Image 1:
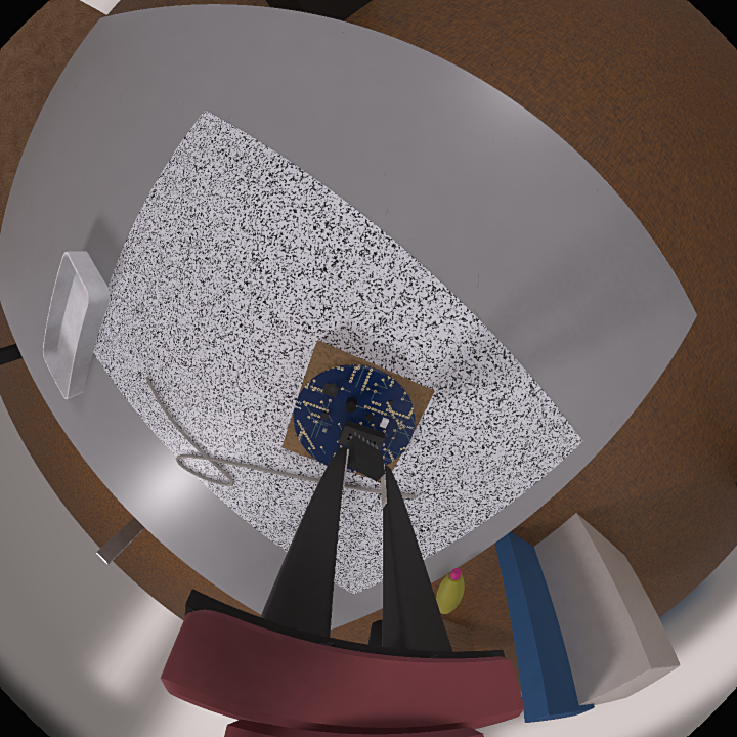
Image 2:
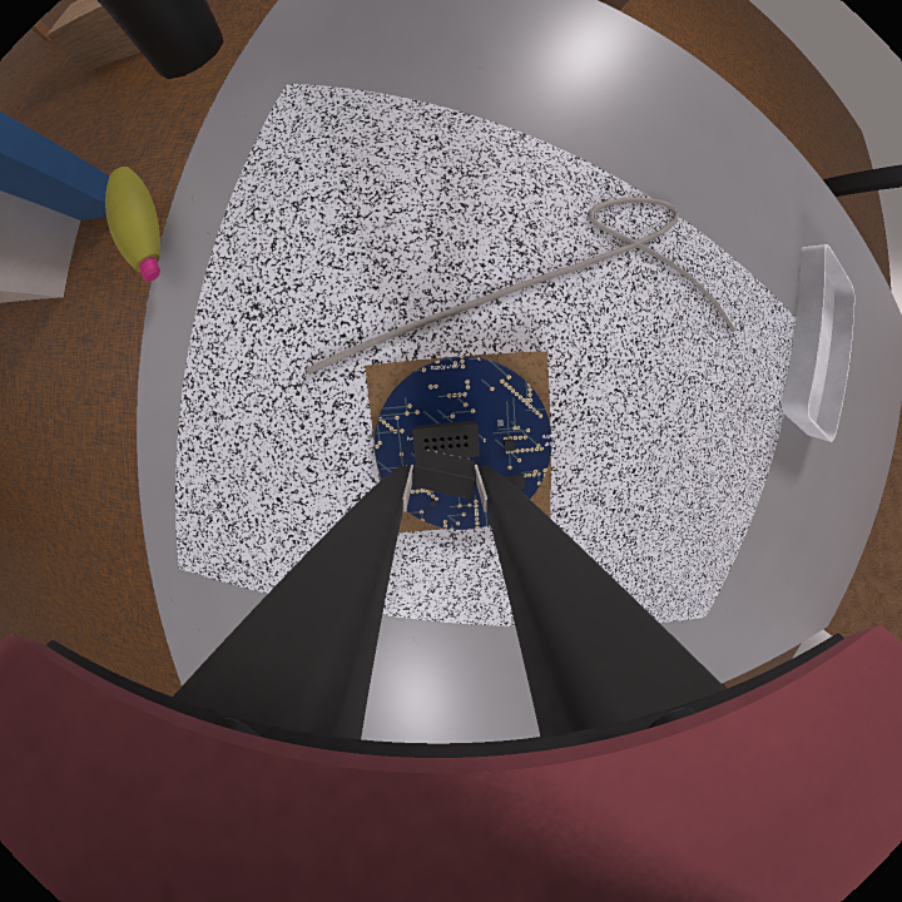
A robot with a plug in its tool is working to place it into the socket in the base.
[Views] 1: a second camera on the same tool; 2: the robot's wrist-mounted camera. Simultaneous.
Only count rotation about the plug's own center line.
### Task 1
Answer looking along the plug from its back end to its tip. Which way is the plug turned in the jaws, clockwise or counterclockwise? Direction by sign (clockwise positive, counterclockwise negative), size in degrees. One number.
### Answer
11
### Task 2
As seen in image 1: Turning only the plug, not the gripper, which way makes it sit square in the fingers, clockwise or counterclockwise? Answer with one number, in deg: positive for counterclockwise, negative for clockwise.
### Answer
11
